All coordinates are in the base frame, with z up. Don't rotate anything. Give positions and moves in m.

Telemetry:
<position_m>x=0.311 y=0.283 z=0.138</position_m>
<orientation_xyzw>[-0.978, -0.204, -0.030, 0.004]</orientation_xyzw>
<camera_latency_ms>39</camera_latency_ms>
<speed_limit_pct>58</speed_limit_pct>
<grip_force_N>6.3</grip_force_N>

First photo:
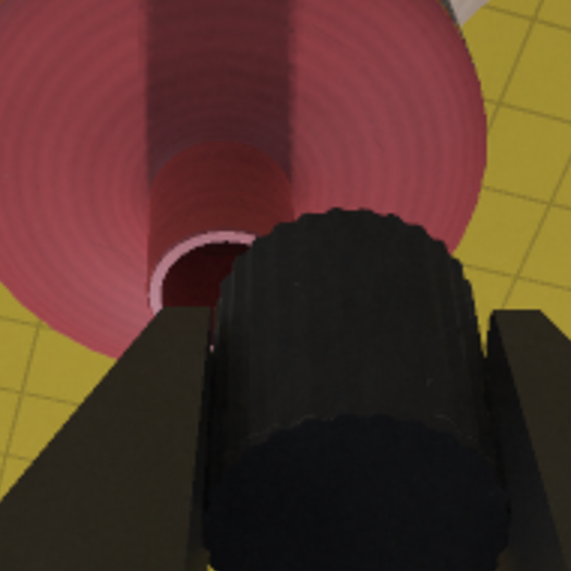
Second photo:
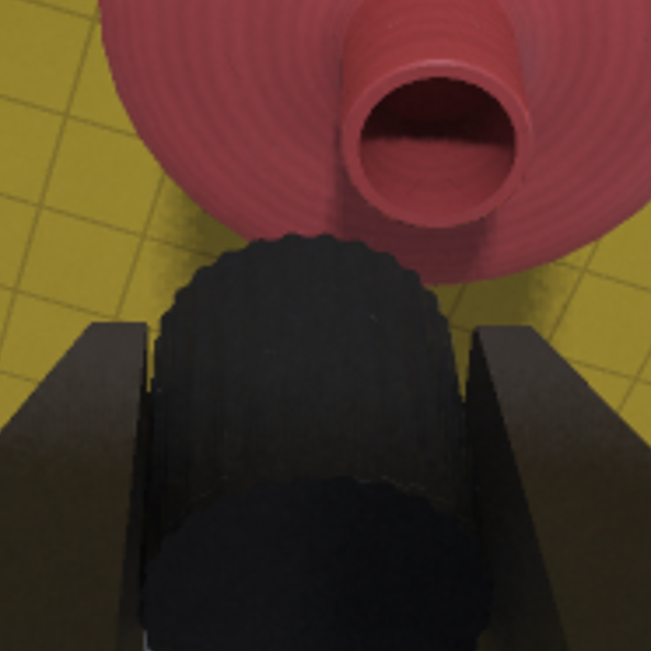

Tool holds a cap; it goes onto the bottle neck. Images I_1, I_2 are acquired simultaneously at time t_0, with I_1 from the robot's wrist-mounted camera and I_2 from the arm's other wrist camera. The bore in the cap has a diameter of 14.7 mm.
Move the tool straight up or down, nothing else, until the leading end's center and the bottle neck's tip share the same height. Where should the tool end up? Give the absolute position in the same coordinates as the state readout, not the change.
x=0.311 y=0.283 z=0.123
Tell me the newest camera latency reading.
39 ms
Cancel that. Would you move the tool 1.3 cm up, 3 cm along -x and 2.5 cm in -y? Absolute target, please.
x=0.281 y=0.258 z=0.151
